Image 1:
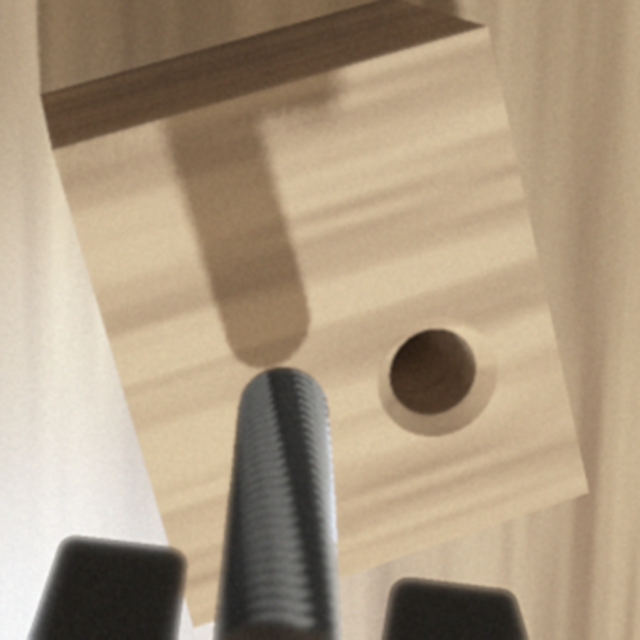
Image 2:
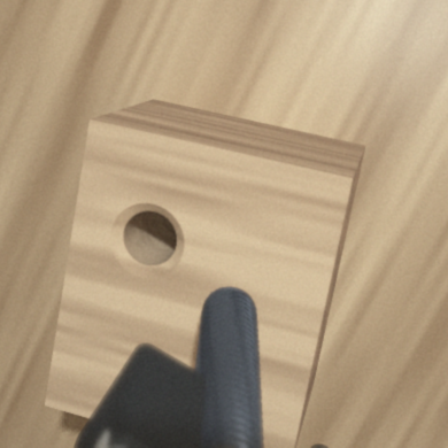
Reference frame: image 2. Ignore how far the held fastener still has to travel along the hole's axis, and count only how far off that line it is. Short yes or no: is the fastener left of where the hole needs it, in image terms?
No
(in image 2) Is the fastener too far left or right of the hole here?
right
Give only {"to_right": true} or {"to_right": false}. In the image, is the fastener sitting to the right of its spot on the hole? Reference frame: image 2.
{"to_right": true}
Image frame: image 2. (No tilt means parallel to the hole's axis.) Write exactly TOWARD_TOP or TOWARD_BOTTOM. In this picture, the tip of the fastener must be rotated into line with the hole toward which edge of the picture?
TOWARD_BOTTOM
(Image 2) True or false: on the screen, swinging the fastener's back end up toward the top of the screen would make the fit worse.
False
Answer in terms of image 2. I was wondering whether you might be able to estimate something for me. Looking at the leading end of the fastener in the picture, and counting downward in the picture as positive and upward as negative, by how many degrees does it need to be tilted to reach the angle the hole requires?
+4°
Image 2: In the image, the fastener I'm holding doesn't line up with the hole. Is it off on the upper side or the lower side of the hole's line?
lower
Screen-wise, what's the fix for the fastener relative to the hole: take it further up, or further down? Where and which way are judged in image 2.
Take it further up on the screen.
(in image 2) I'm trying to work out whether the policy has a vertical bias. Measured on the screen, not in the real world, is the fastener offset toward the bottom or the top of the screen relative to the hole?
Bottom
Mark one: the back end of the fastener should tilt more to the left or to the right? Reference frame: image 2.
left
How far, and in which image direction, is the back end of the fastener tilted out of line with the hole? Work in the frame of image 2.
11° to the right
